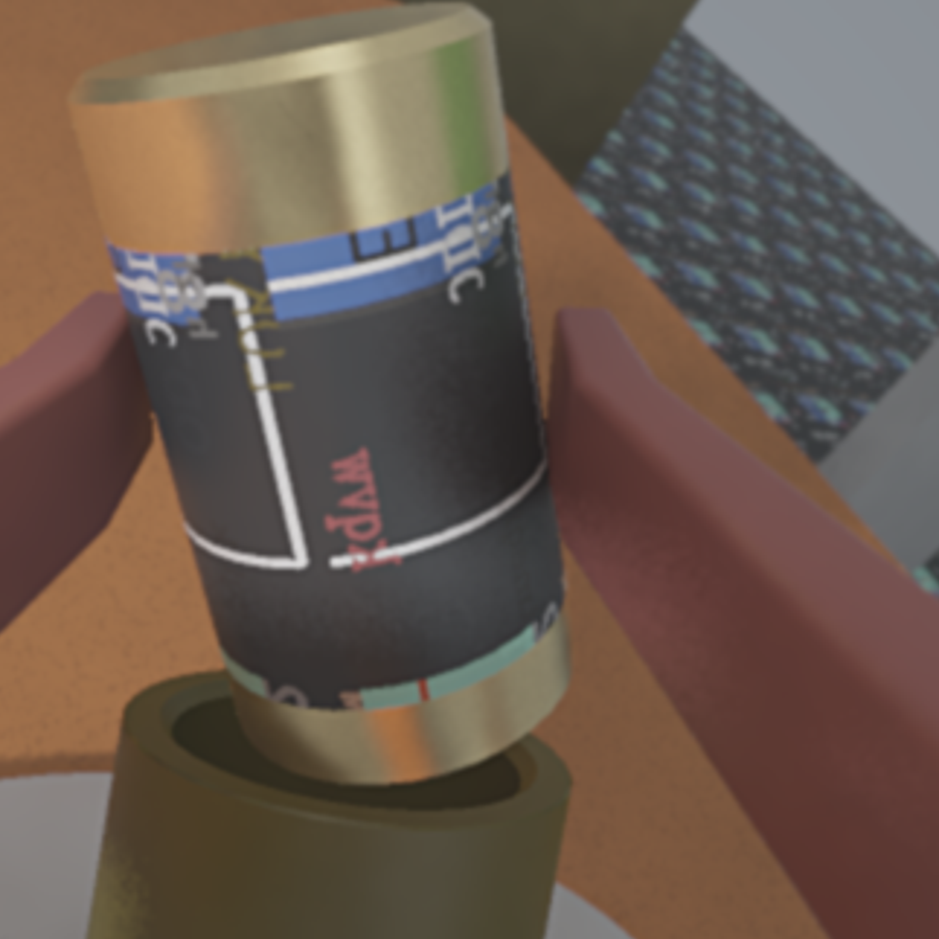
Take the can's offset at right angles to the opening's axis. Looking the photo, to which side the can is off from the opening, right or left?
Right
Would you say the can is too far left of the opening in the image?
No
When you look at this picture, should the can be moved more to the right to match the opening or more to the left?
left
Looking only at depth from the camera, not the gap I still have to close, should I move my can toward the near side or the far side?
Toward the far side.
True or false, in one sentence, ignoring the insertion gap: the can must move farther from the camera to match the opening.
True, it must move farther from the camera.
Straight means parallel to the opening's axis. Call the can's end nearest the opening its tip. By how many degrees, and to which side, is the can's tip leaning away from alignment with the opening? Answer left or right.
18.1 degrees, right
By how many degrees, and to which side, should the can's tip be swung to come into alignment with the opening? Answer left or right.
18.1 degrees, left
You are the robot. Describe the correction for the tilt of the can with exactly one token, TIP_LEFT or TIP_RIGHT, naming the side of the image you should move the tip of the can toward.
TIP_LEFT
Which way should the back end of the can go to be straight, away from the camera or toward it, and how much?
Away from the camera, 22.1 degrees.
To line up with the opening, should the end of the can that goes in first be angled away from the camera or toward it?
toward
